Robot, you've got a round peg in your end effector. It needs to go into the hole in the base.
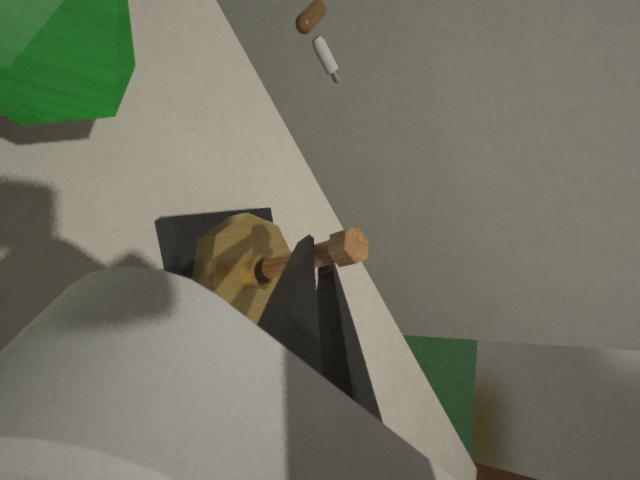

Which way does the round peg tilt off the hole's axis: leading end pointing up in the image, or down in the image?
down

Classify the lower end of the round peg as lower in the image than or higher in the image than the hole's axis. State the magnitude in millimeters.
1.6 mm higher

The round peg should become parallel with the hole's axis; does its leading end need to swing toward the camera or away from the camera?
toward

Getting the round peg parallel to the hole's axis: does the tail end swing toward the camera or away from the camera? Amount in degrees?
10.6° away
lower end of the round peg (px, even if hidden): (269, 268)
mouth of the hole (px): (264, 271)
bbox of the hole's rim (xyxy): [255, 259, 273, 284]
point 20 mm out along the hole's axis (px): (289, 270)
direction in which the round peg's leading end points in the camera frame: [-0.68, 0.22, 0.70]
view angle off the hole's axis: 44.9°
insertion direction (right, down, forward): [-0.81, 0.10, 0.57]
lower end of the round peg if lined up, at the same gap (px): (267, 271)
